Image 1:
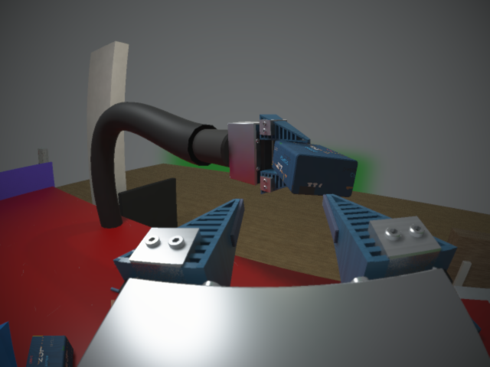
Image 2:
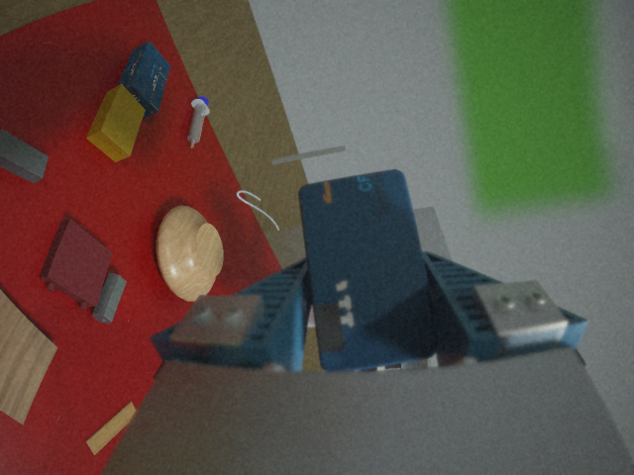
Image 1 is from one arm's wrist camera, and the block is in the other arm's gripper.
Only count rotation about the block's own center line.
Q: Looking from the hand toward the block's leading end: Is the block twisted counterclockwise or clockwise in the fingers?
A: Counterclockwise

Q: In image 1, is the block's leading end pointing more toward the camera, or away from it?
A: Toward
